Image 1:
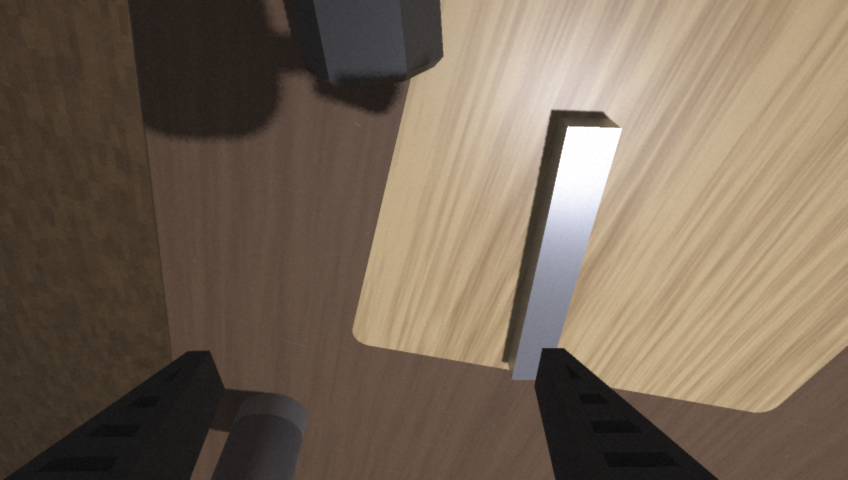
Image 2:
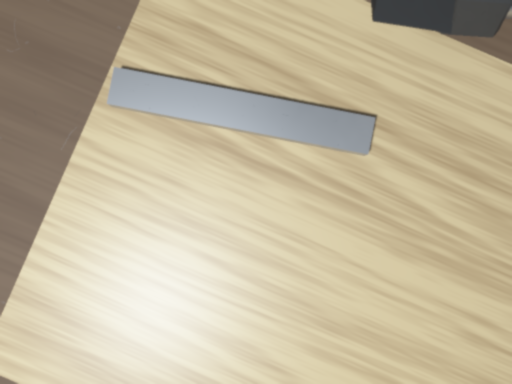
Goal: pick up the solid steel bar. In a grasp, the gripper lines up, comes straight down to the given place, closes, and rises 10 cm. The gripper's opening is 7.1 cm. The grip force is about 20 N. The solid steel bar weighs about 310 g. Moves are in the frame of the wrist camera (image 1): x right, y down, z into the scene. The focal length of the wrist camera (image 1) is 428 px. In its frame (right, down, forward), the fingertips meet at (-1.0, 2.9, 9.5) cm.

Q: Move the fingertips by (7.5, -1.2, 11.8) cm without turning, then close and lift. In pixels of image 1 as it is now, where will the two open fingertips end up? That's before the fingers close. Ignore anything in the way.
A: (482, 274) and (624, 273)

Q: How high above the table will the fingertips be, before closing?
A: 0.8 cm

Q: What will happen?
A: It's held firmly, and lifts cleanly.

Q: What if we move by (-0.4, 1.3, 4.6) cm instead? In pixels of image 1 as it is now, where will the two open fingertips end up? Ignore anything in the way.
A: (274, 366) and (489, 364)

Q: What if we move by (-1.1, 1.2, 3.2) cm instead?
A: (232, 376) and (472, 375)

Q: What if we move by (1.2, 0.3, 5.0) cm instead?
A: (323, 333) and (532, 332)

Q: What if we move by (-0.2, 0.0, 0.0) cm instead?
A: (207, 370) and (529, 368)

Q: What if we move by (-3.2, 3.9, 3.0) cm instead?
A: (155, 471) and (399, 469)

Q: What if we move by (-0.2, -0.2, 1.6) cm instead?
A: (237, 342) and (512, 340)

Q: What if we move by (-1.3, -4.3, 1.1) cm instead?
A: (187, 182) and (474, 181)
